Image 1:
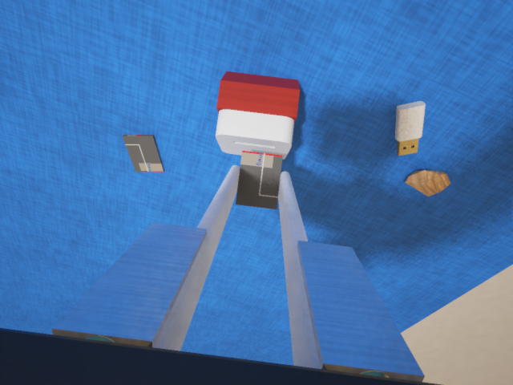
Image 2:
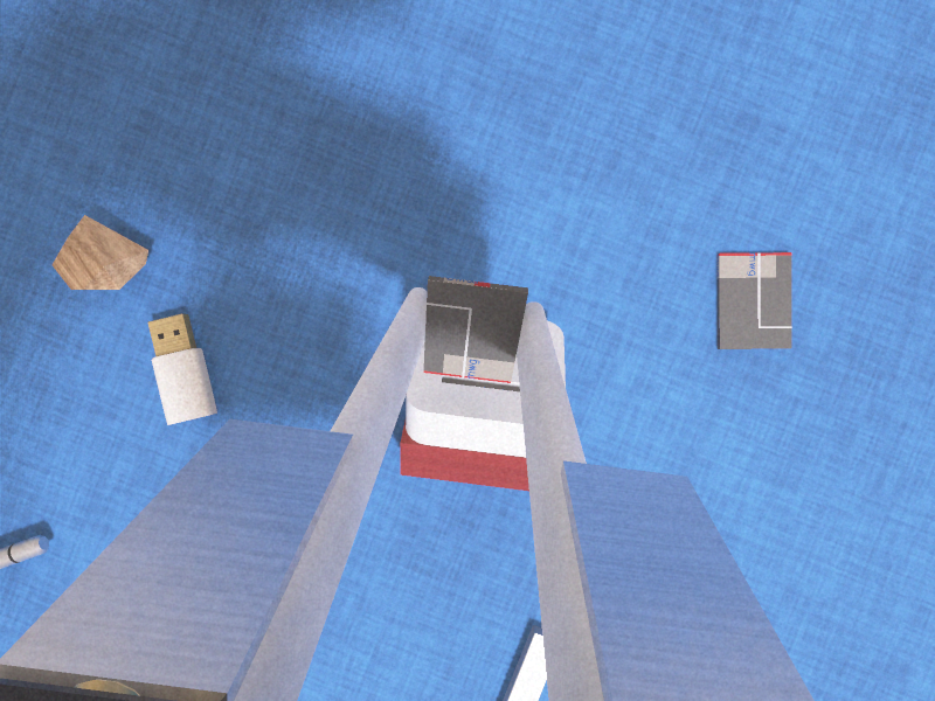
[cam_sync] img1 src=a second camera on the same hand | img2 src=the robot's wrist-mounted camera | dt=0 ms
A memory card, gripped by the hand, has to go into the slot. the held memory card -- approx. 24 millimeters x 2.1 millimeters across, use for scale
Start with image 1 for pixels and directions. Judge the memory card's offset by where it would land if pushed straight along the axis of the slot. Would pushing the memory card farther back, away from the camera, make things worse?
No

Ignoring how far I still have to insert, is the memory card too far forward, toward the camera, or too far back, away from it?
It's too far forward.

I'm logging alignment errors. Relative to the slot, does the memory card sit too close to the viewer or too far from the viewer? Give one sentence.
It sits too close to the viewer.

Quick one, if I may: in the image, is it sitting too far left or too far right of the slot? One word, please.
right

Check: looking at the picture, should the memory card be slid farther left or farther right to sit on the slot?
Farther left

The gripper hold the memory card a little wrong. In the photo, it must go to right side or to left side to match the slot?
Left side
